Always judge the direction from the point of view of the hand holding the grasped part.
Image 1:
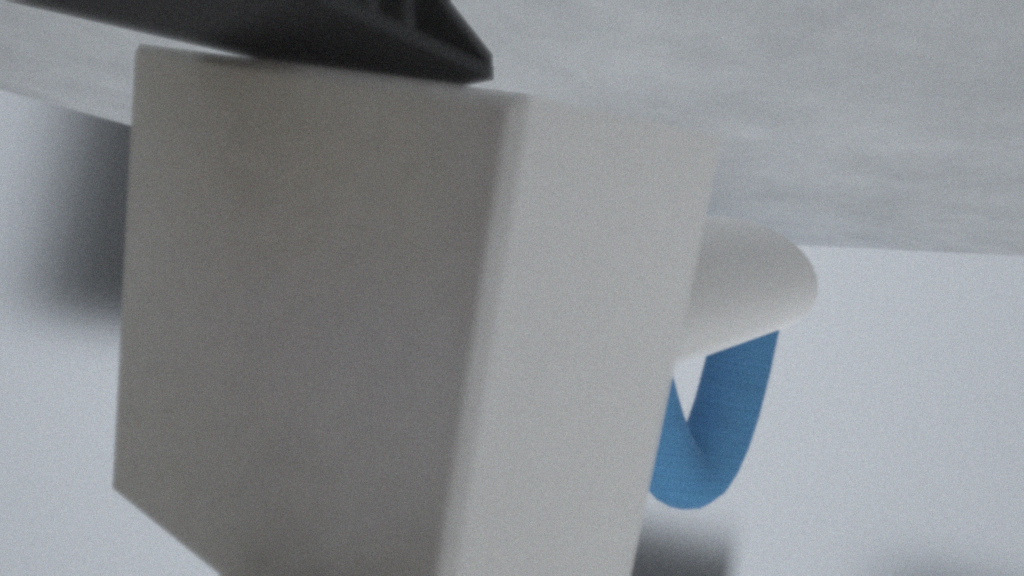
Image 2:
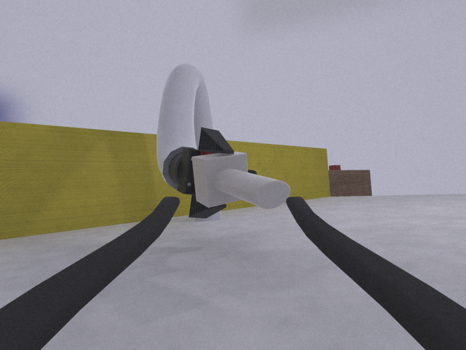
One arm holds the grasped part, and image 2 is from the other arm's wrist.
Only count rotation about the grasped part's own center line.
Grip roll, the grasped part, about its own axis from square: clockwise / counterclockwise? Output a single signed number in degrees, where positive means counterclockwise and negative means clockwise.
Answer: -16
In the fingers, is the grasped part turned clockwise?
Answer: Yes
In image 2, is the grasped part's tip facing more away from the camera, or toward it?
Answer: Toward
